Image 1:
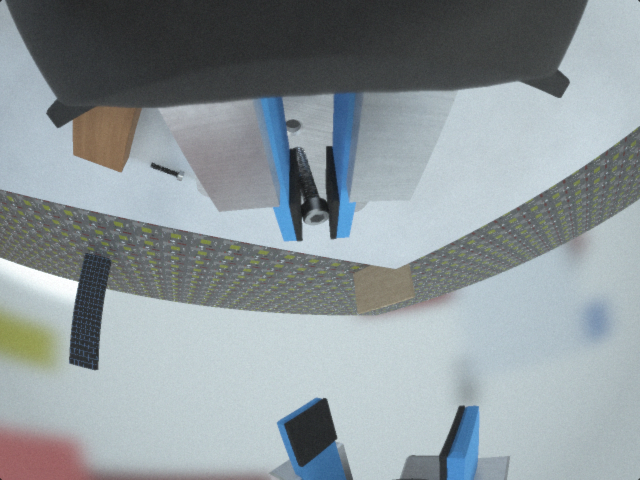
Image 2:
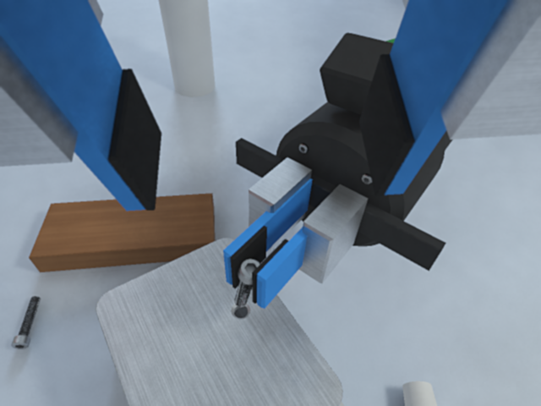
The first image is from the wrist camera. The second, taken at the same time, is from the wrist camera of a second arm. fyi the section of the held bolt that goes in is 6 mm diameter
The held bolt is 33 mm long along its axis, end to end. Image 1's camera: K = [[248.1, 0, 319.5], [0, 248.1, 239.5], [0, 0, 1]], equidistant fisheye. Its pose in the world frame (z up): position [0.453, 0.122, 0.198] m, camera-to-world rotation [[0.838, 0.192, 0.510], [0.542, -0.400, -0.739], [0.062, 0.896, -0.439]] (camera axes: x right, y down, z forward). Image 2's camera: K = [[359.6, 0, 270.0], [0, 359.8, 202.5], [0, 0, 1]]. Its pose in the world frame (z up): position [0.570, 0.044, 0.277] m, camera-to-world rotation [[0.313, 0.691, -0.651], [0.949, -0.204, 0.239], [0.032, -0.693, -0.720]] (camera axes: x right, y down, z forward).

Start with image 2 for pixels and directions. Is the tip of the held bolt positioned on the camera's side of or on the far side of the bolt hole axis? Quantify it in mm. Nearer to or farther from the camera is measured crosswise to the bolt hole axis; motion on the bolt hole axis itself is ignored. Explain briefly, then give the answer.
Image 2: leading end at x=240, y=301, bolt hole at x=240, y=310
Image 1: leading end at x=297, y=151, bolt hole at x=292, y=127
Let g be the gap along the axis, d the offset away from image 2's camera, and s the offset to the right in image 2
s ≈ 0.1 mm
In image 2 it looks 4.0 mm out along the axis: 0.46 g + 0.89 d = 4.0
In image 1 it looks 9.8 mm out along the axis: 0.61 g - 0.5 d - 0.61 s = 9.8
Solving: g = 13.9 mm, d = -2.7 mm
Final answer: 2.7 mm to the camera's side

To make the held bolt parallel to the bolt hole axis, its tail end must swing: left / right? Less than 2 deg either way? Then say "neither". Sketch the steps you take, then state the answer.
Leading end at x=240, y=301
30 mm back along its center line: x=250, y=272
If it were straight, that would be at x=238, y=265
The difference has a component of 11.0 px right
At about 2.47 px/mm, that's 11.0 / 2.47 = 4.5 mm
Its tail end leans asin(4.5 / 30) = 9° that way, so its leading end points left
Final answer: left

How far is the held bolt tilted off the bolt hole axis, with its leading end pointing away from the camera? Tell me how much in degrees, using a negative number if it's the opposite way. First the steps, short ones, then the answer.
Leading end at x=240, y=301
30 mm back along its center line: x=250, y=272
If it were straight, that would be at x=238, y=265
The difference has a component of 7.2 px towards the camera
At about 2.08 px/mm, that's 7.2 / 2.08 = 3.5 mm
Its tail end leans asin(3.5 / 30) = 7° that way, so its leading end points away from the camera
Final answer: 7

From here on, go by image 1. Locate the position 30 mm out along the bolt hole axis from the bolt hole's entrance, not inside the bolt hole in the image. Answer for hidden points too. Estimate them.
x=291, y=178

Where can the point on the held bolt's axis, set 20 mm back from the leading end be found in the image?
x=308, y=188

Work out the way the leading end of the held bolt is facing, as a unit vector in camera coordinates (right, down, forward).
[-0.25, -0.86, 0.45]

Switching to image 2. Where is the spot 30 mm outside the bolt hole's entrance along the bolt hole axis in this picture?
x=239, y=277

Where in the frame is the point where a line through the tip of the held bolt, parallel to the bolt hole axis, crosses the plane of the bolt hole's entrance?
x=241, y=315

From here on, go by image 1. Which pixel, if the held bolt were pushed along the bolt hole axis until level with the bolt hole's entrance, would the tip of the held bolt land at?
x=297, y=130

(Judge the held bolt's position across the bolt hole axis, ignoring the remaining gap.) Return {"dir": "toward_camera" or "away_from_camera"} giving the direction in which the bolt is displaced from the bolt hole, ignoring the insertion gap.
{"dir": "away_from_camera"}
